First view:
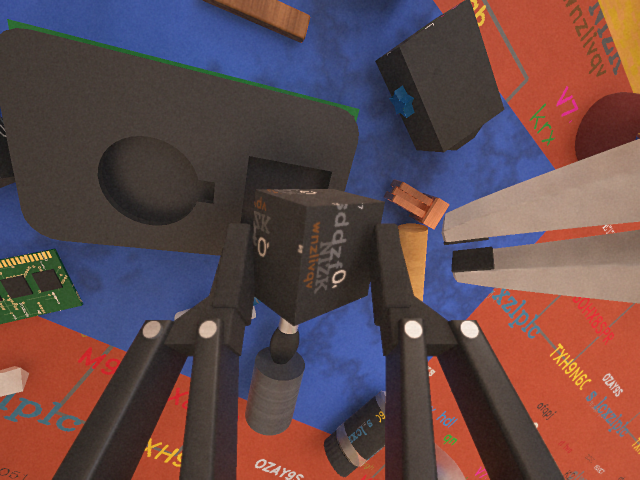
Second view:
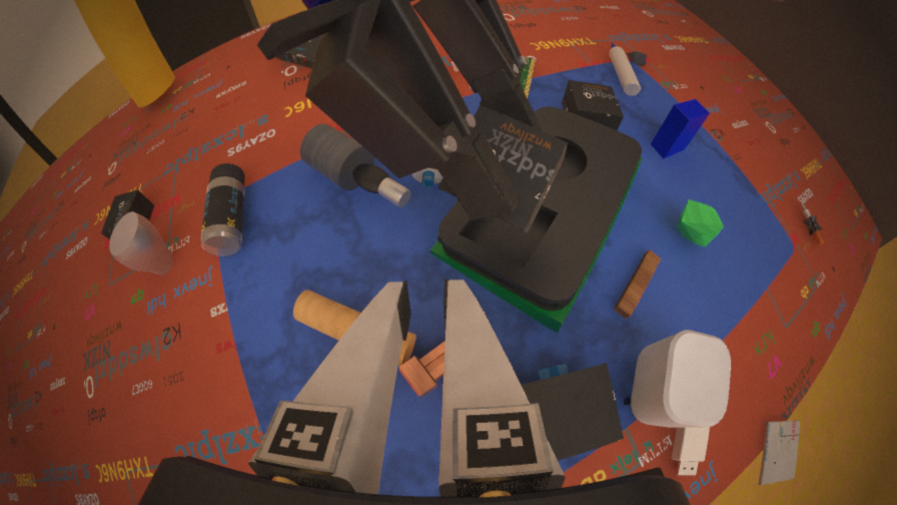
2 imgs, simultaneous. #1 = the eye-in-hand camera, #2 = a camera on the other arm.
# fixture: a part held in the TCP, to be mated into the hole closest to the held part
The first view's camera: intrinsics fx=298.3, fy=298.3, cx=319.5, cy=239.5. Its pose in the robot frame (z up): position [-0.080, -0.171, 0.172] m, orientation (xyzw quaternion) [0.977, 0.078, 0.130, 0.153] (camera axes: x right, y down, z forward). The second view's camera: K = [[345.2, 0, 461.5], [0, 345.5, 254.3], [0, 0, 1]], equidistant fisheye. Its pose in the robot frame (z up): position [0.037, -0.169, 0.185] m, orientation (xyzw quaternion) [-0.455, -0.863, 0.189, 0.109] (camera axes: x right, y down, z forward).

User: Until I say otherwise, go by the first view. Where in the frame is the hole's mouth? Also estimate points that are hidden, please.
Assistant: [284, 203]
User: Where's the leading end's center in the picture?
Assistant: [294, 237]
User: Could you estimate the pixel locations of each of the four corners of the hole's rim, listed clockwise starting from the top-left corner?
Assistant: [248, 156], [332, 171], [314, 243], [239, 234]
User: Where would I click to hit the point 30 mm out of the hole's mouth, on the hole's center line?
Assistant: [291, 229]
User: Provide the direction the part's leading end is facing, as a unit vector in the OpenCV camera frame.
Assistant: [-0.69, -0.29, 0.66]
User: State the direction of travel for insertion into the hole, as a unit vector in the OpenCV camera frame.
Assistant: [-0.20, -0.45, 0.87]
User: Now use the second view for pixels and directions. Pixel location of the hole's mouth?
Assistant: [509, 223]
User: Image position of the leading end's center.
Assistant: [508, 177]
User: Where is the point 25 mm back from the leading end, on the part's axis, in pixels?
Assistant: [501, 165]
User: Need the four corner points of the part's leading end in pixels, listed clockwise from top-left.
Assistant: [490, 125], [564, 158], [527, 232], [454, 196]
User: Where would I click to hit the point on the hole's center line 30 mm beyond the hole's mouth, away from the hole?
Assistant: [509, 186]
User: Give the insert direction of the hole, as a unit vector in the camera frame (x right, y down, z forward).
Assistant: [0.11, 0.50, 0.86]
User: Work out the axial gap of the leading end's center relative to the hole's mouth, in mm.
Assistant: 37 mm
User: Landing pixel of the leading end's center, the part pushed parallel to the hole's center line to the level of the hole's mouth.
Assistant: [508, 222]
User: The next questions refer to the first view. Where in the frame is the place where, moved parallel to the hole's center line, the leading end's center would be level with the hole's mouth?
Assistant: [285, 204]
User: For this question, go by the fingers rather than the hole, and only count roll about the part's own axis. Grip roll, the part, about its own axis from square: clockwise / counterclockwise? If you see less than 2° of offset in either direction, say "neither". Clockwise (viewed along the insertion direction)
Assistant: clockwise
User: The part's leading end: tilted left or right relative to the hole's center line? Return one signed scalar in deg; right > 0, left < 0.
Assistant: -32
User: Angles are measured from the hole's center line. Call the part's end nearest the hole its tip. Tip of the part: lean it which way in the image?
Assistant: Right
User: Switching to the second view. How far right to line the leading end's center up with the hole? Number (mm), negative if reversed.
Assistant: +1
